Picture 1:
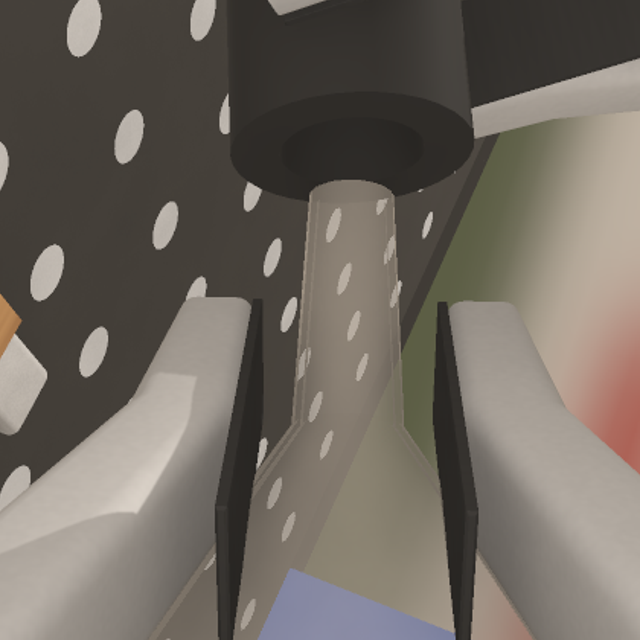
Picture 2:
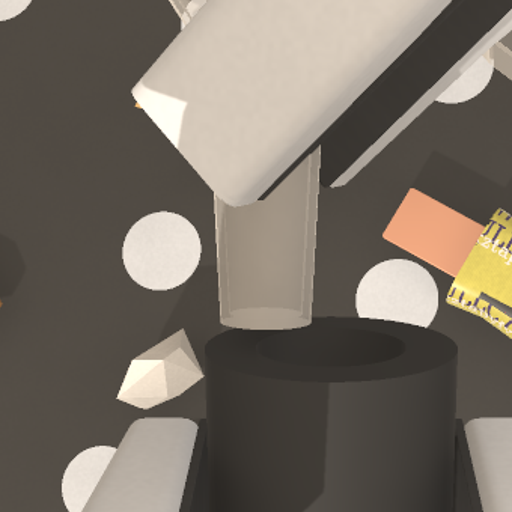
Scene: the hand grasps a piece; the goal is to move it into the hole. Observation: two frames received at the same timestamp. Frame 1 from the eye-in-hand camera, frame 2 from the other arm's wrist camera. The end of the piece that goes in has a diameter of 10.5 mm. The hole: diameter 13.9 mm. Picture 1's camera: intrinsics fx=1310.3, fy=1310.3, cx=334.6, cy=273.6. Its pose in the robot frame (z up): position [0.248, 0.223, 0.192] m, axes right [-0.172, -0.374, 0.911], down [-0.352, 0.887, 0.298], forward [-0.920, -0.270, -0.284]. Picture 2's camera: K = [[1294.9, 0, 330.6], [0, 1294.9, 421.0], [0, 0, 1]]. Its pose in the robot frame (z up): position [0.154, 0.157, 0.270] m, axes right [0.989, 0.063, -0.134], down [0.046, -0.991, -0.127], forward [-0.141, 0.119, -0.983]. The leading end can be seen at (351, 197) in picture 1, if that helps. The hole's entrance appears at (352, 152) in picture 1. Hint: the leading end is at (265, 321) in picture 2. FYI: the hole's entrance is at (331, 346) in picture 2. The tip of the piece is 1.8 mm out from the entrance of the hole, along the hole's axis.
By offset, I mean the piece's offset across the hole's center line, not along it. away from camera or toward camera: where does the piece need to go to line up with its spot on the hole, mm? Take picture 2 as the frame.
toward camera, 2 mm
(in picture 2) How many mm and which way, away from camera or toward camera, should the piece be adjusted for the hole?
2 mm toward the camera.
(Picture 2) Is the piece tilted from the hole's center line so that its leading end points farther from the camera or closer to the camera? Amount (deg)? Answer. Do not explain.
4.0 degrees closer
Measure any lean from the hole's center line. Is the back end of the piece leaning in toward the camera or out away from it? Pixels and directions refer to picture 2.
away
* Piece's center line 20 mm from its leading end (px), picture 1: (348, 391)
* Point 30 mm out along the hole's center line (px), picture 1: (372, 461)
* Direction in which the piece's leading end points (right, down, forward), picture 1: [0.02, -0.93, 0.36]
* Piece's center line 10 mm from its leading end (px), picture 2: (265, 213)
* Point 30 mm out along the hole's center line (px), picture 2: (331, 3)
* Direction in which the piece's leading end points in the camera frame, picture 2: [-0.01, 0.97, 0.25]
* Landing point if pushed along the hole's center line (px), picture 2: (266, 340)
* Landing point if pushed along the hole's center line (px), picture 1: (350, 181)
